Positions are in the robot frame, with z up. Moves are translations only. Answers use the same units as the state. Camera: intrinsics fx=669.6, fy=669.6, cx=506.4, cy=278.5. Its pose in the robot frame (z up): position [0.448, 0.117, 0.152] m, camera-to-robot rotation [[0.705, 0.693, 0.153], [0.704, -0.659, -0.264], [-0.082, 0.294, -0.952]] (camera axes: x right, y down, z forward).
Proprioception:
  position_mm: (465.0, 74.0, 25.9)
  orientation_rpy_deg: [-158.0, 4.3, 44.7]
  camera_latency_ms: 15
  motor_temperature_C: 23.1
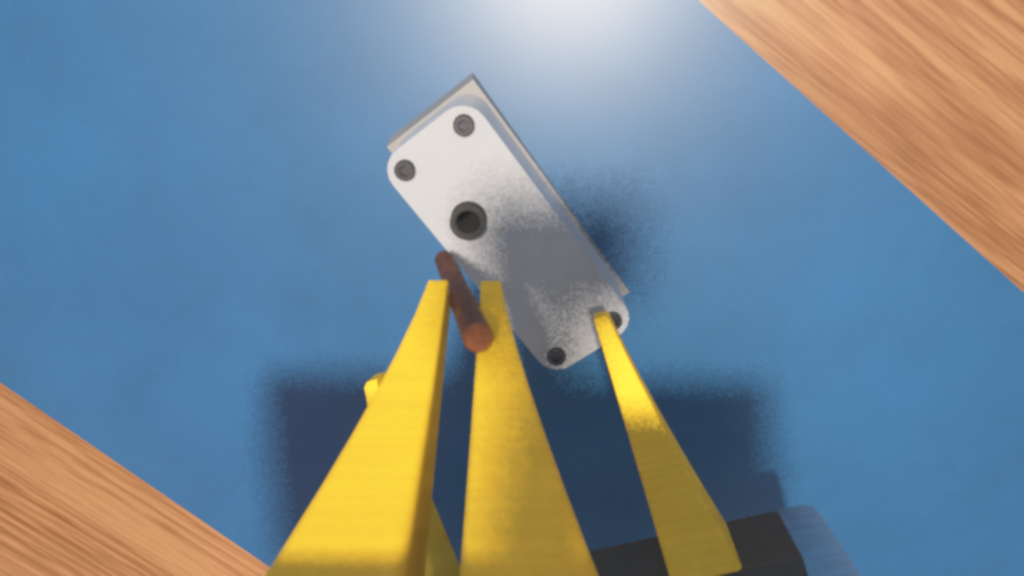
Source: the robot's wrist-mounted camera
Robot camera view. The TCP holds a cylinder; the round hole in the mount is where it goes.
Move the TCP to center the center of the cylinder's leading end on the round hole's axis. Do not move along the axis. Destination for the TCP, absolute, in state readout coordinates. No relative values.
(464.3, 82.9, 26.1)
